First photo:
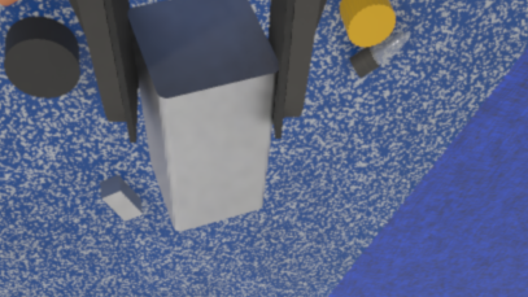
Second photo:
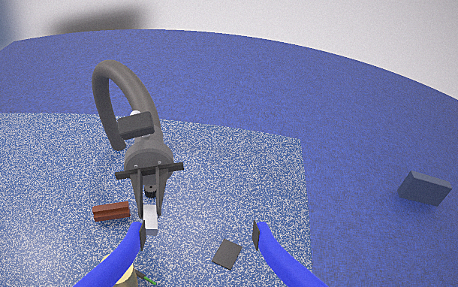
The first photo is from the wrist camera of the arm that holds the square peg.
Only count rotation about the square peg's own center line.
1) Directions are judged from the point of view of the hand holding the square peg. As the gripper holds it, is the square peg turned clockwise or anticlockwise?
Anticlockwise
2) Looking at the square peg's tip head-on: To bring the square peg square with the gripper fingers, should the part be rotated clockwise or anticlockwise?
Anticlockwise
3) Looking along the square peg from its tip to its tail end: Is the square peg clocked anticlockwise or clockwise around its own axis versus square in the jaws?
Clockwise
